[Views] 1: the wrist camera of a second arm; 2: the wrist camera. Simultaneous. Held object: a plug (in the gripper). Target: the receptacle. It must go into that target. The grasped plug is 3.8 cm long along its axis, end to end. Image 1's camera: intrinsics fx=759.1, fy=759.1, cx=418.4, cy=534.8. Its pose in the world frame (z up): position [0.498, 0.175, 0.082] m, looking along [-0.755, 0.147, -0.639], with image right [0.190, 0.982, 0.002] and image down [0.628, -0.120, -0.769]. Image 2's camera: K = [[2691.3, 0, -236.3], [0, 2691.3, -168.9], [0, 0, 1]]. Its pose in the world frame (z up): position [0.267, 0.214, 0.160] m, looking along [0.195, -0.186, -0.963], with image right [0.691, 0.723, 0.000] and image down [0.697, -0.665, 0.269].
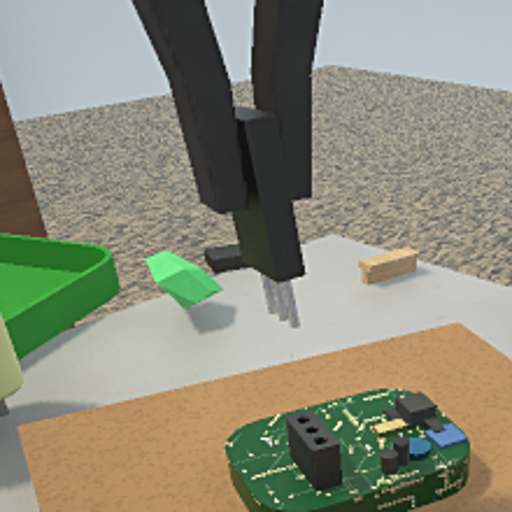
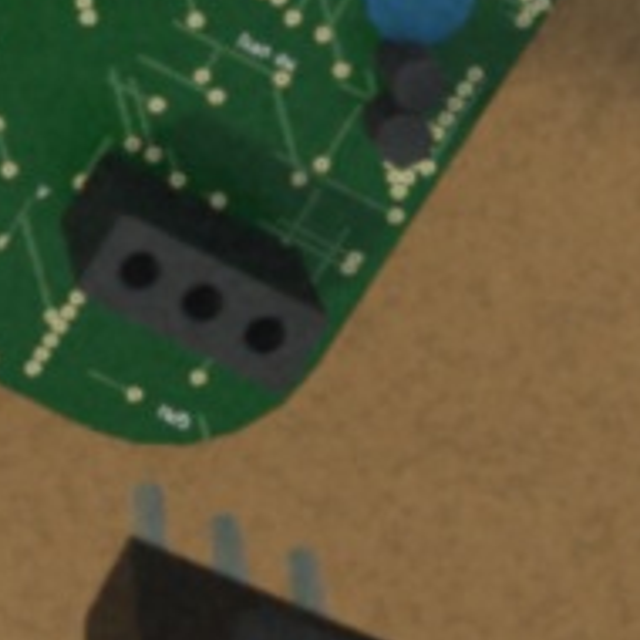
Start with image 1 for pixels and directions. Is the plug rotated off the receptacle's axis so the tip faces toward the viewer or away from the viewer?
toward

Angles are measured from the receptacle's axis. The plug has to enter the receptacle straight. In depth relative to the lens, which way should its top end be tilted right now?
Toward the lens

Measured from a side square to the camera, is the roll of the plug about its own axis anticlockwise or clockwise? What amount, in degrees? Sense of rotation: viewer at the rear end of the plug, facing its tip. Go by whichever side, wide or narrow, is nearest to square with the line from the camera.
22 deg anticlockwise

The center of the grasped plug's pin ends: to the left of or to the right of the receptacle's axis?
left

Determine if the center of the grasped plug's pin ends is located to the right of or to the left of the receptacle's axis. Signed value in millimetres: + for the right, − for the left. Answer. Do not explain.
-3

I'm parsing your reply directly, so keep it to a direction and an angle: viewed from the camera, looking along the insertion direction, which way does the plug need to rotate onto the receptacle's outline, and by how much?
clockwise 5°

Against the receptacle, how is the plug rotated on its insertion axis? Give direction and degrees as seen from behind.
Anticlockwise 5°

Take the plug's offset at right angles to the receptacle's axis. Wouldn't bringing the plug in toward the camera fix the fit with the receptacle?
Yes

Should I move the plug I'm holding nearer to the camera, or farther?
I should move it nearer.

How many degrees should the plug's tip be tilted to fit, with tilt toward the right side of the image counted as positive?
-5°
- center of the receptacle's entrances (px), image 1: (311, 429)
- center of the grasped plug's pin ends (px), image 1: (284, 319)
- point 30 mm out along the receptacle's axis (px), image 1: (298, 303)
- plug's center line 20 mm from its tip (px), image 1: (263, 219)
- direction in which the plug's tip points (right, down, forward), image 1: [0.09, 0.78, 0.62]
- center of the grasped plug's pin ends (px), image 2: (224, 528)
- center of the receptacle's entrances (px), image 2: (204, 305)
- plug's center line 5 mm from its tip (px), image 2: (231, 575)
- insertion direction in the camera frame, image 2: [0.00, -0.27, 0.96]
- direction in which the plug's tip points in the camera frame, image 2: [0.09, -0.30, 0.95]
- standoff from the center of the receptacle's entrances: 27 mm
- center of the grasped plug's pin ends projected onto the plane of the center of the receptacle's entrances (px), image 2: (161, 328)
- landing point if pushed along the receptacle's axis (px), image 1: (297, 429)
